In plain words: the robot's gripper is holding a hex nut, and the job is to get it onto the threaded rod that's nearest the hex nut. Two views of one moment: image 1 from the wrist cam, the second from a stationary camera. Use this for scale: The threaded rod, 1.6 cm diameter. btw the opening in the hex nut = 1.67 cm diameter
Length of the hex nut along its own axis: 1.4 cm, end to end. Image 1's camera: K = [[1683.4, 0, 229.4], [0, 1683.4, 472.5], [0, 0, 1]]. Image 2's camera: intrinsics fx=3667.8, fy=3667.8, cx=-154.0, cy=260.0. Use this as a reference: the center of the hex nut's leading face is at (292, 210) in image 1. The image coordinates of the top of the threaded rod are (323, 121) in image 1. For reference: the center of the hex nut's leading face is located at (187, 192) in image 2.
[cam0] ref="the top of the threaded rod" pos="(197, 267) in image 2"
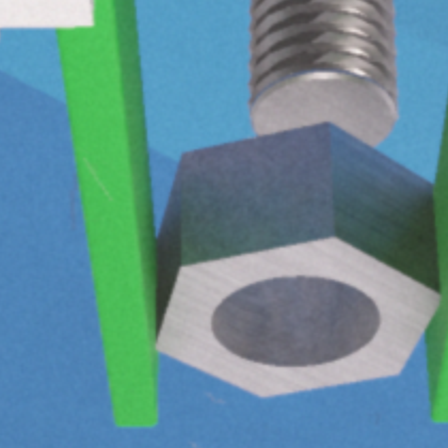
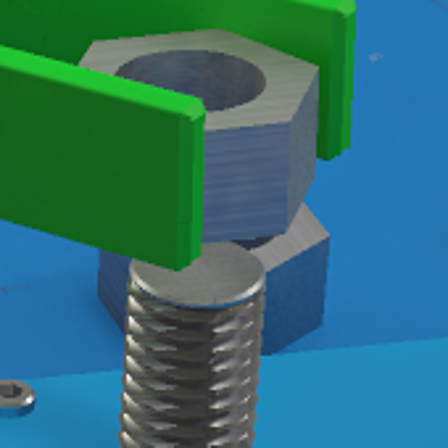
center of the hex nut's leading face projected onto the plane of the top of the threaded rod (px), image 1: (291, 120)
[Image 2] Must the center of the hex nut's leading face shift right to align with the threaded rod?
yes
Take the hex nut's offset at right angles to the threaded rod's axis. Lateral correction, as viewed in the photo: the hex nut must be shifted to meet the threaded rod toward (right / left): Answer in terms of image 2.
Right
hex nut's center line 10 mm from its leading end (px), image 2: (188, 110)
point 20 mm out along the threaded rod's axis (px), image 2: (208, 110)
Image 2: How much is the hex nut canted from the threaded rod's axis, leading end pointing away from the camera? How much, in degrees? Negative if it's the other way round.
-2.6
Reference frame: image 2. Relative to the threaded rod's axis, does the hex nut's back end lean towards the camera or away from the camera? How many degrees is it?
away, 2.6°
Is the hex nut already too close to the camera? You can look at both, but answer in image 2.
Yes
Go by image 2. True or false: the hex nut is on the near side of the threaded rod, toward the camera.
True
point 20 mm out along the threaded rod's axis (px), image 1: (325, 287)
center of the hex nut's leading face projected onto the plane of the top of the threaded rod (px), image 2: (181, 278)
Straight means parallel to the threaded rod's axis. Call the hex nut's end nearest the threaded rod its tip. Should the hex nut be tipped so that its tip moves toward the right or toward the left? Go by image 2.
Its tip should move toward the left.
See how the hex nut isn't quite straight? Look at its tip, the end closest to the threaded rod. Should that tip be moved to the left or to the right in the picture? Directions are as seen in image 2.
Left
